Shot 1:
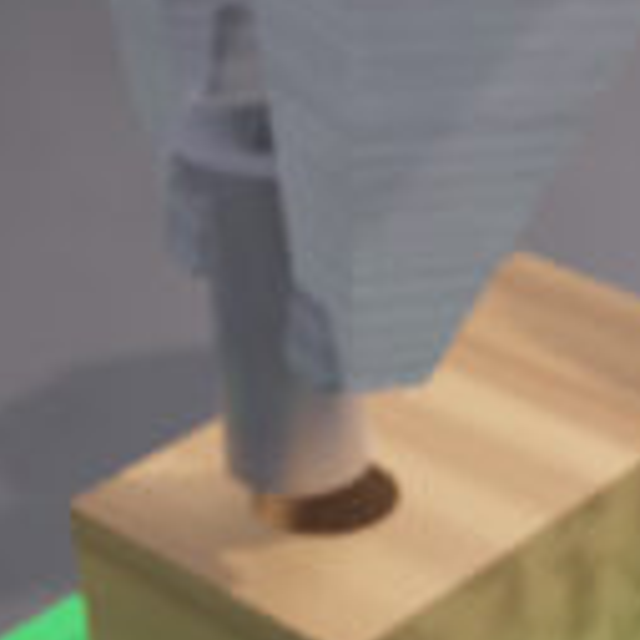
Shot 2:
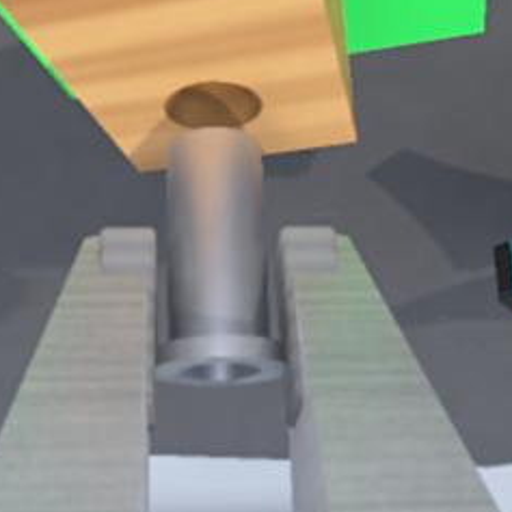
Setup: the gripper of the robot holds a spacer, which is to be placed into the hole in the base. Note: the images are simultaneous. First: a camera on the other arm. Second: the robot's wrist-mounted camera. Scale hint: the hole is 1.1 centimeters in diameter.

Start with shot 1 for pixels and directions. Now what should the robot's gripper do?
Shift the spacer 2 mm right and 1 mm farther from the camera. Then slide it straight in.
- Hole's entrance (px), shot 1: (325, 494)
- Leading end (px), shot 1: (296, 455)
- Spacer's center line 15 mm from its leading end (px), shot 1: (286, 267)
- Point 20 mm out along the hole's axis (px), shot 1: (313, 247)
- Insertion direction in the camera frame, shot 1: [0.02, 0.78, 0.62]
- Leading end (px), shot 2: (214, 149)
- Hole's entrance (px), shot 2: (213, 107)
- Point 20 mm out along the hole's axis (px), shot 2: (217, 277)
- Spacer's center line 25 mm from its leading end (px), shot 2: (220, 371)
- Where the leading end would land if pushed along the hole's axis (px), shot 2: (213, 117)
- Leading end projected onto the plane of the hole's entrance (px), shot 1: (299, 504)
